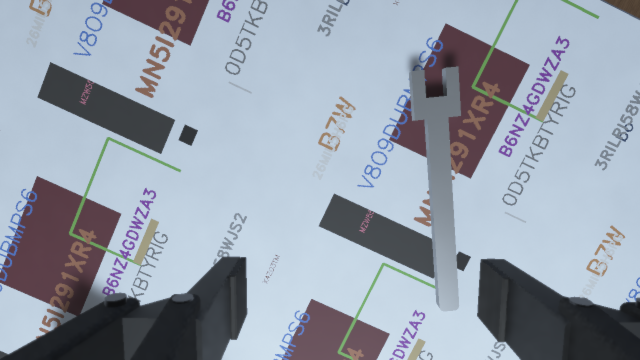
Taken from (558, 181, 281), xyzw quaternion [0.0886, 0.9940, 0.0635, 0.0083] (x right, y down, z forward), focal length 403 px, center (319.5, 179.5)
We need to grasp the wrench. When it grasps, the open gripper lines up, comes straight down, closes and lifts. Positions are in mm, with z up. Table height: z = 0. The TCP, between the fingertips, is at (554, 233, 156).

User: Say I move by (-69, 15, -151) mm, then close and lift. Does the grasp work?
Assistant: Yes.
